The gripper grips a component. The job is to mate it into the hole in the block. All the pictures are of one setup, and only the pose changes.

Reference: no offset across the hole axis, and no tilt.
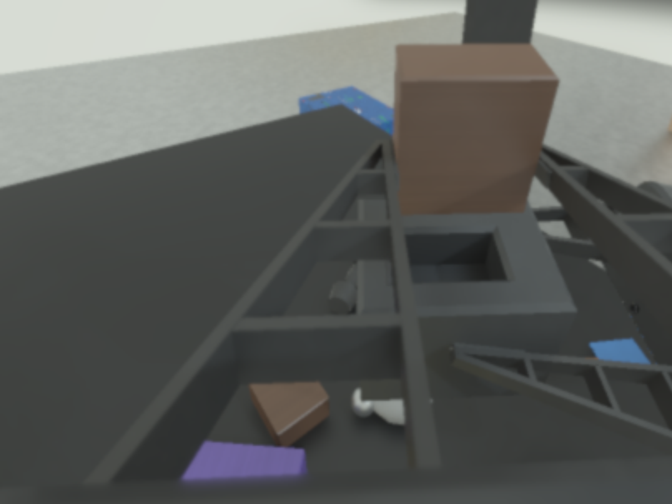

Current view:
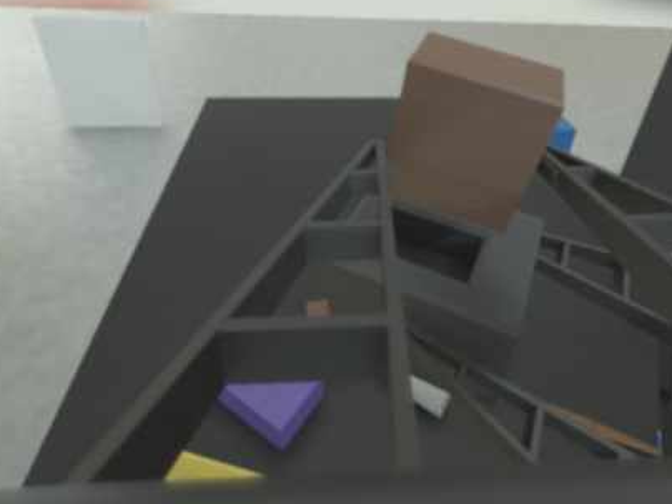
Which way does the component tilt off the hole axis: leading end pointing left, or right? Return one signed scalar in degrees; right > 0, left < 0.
-9
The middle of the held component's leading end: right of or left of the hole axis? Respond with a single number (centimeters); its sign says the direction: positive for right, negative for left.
0.59
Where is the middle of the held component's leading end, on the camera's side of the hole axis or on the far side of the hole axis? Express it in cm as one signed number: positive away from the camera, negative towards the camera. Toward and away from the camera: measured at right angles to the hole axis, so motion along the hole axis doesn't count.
-0.58
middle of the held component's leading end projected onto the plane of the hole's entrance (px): (440, 252)
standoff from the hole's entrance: 3.09 cm

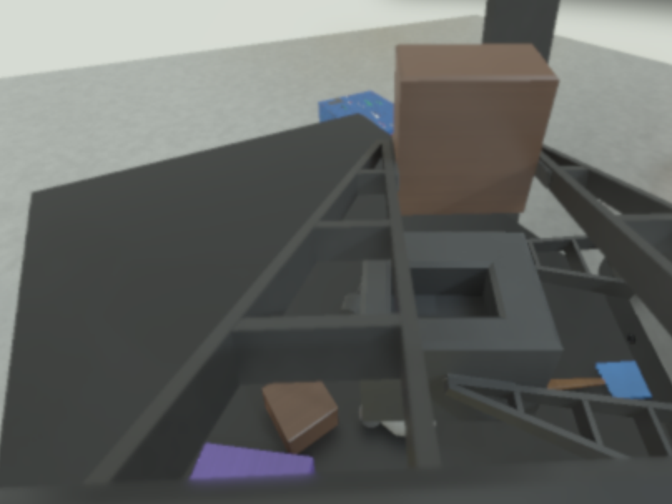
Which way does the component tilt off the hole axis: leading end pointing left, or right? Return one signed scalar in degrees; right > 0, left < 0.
-1
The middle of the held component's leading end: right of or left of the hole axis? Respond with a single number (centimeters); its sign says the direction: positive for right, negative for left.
-0.02
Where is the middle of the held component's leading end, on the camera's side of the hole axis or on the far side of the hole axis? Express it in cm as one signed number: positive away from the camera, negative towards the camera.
-0.01
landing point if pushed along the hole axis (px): (442, 287)
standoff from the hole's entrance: 5.05 cm

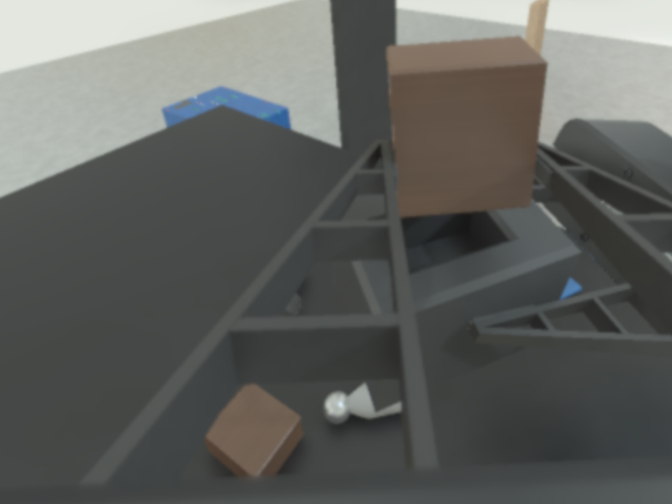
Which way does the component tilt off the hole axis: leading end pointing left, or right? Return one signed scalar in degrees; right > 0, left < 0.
7
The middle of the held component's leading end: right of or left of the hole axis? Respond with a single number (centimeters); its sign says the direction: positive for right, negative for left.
0.37
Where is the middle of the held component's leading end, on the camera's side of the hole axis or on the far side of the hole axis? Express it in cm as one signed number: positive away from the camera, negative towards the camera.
0.31
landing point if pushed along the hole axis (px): (453, 224)
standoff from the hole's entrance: 1.48 cm

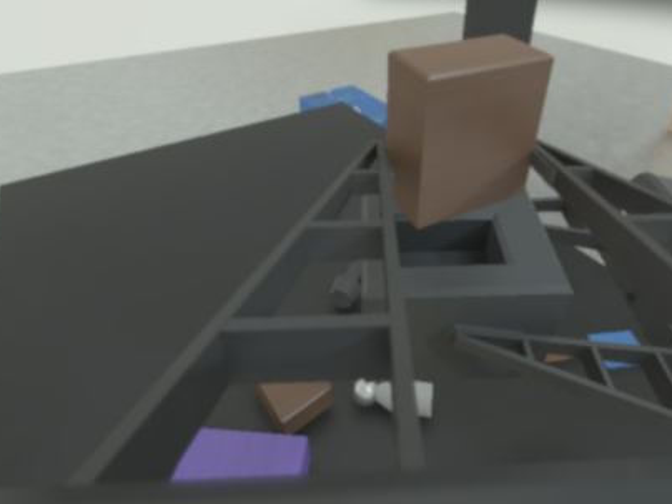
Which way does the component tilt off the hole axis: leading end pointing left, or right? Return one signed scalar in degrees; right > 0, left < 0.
1
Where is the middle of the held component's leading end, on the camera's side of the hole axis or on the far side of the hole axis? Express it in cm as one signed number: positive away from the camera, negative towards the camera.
-0.81
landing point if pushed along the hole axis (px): (445, 254)
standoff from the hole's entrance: 3.04 cm

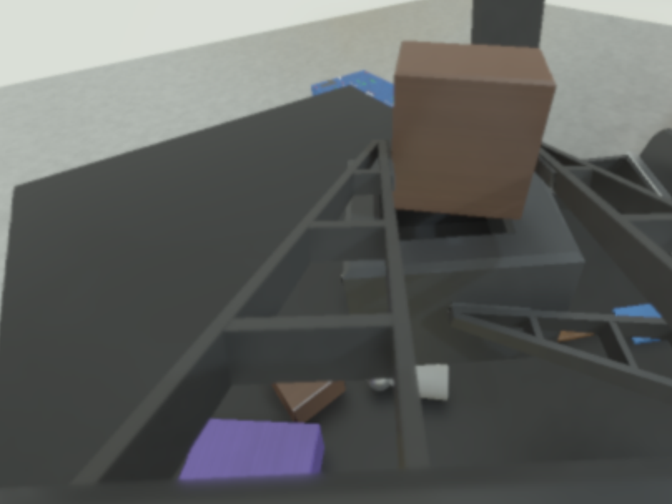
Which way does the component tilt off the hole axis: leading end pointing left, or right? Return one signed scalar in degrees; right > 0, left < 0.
-4
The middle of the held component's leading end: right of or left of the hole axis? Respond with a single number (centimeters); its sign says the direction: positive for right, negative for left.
0.46
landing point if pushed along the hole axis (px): (453, 208)
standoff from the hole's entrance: 0.73 cm

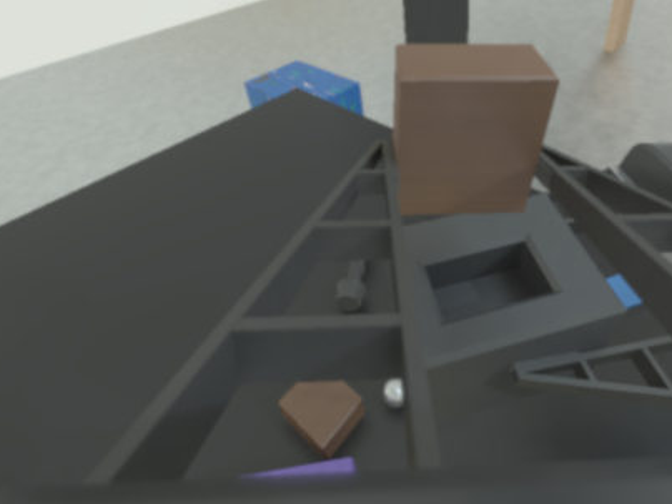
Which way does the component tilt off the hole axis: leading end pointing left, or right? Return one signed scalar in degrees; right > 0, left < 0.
-3
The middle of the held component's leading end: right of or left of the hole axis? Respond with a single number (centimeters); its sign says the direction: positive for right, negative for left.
-1.41
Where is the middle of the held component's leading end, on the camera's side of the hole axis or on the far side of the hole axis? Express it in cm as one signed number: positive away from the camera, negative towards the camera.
0.69
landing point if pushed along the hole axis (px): (450, 252)
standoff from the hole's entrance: 3.39 cm

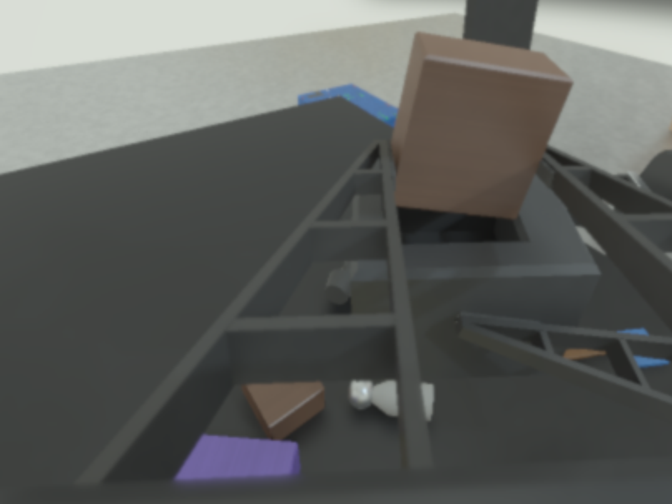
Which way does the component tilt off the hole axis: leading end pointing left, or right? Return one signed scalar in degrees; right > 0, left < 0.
-8
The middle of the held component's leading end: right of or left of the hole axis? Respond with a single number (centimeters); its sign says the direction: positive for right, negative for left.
-0.19
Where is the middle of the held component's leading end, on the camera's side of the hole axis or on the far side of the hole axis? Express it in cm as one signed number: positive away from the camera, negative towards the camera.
0.23
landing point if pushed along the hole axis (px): (445, 206)
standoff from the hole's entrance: 0.63 cm
